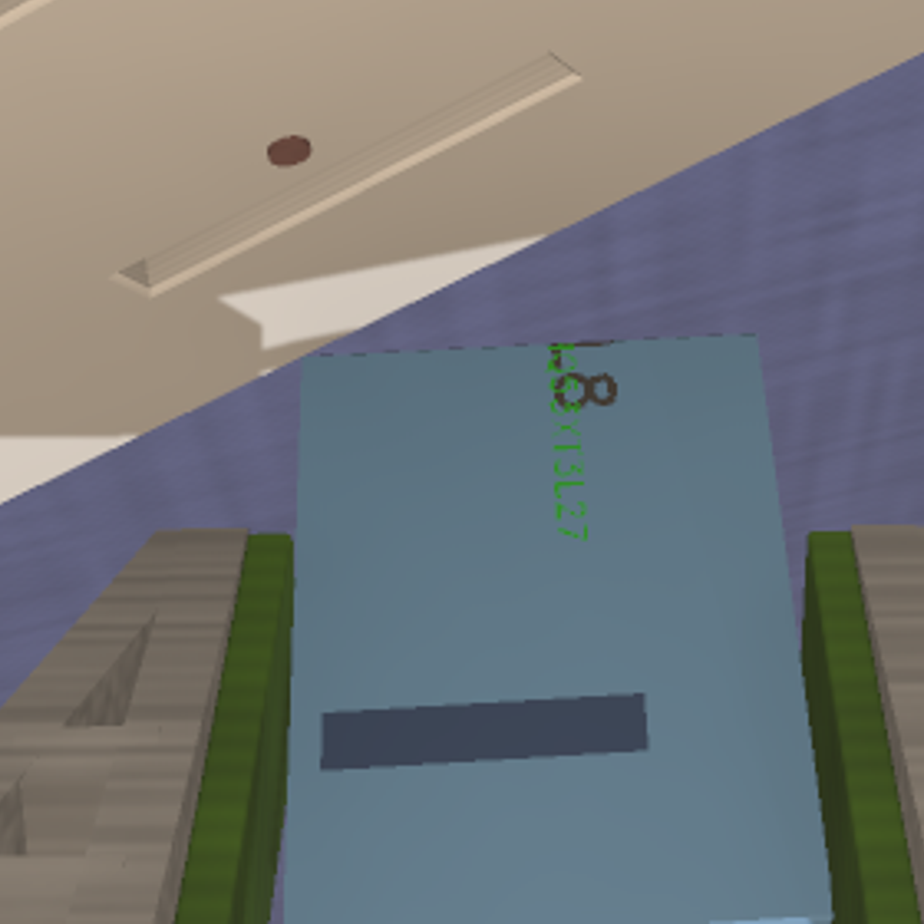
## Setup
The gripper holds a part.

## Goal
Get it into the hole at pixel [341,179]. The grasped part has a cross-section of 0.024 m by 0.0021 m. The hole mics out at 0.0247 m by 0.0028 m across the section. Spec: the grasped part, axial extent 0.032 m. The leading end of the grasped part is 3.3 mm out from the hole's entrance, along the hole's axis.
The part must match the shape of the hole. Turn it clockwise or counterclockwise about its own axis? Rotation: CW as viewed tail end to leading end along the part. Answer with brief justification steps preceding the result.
Across its leading end, its midline runs from (303, 366) to (755, 343)
Matched to the hole, that would run from (342, 432) to (729, 272)
So it's rolled about 30° clockwise
=> counterclockwise
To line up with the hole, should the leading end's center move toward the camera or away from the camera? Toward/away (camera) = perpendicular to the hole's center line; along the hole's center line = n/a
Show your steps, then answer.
Leading end at (530, 354), hole at (341, 179)
Gap along the axis ≈ 3.3 mm
Pushed straight in, it lands at (516, 299)
Its miss has a component of 157.4 px away from the camera
Scale that way ≈ 9.25 px/mm
Offset = 157.4 / 9.25 = 17.0 mm
=> toward
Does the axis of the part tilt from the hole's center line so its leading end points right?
yes
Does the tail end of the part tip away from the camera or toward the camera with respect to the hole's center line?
toward
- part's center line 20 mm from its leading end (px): (548, 697)
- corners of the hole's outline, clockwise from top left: (116, 277), (547, 57), (575, 79), (150, 294)
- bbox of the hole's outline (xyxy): [116, 57, 575, 294]
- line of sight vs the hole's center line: 60 degrees
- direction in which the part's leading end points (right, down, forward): [-0.08, -0.68, 0.72]
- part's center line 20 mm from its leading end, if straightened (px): (623, 720)
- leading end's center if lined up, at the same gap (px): (354, 240)
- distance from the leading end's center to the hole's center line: 18.5 mm
